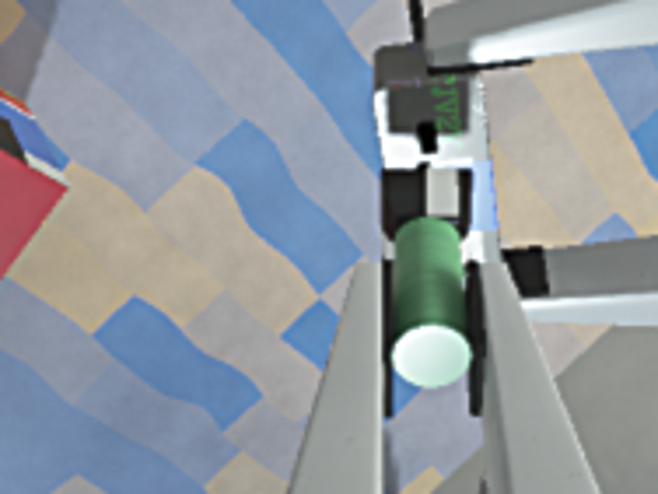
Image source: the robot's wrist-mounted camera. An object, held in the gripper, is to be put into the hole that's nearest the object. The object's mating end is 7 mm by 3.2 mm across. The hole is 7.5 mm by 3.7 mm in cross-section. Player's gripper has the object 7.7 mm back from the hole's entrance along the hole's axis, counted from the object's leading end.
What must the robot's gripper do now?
Twist the object 8° counterclockwise, as seen from its tail end. Shift the object 1.1 mm right and 3.3 mm to the near side. Then guide it straight in.

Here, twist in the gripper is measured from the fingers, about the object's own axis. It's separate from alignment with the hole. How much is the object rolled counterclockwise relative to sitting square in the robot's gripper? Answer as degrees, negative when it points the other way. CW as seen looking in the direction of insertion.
0

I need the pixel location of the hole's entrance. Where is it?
(427, 138)

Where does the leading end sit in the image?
(424, 176)

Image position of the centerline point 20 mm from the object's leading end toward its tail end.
(426, 241)

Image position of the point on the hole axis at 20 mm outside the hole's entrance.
(431, 200)

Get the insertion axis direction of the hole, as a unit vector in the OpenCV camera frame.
[-0.01, -0.64, 0.77]

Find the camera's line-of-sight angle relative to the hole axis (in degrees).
32

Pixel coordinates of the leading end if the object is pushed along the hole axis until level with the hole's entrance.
(422, 153)

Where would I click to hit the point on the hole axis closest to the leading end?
(429, 161)
